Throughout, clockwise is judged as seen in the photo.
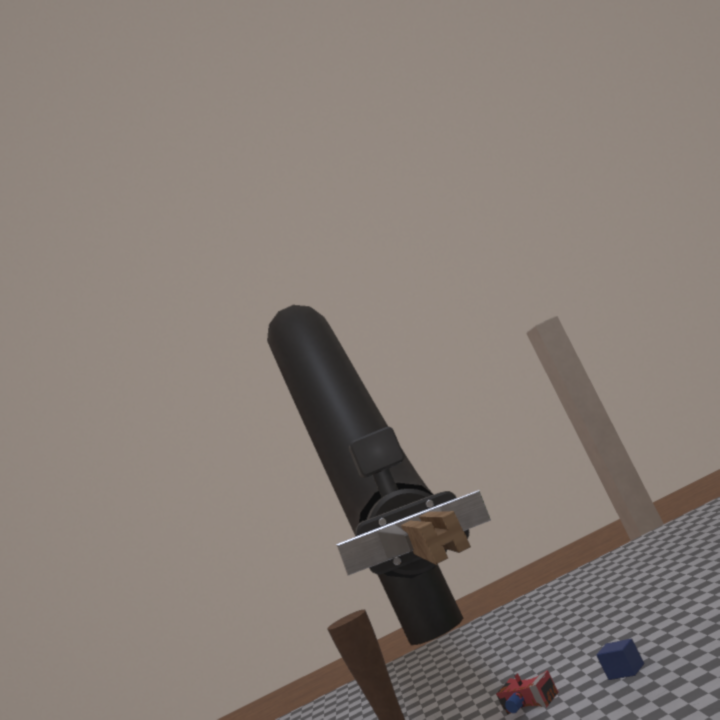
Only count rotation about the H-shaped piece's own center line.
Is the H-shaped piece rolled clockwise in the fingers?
No

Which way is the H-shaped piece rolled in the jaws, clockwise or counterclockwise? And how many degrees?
Counterclockwise, 5°
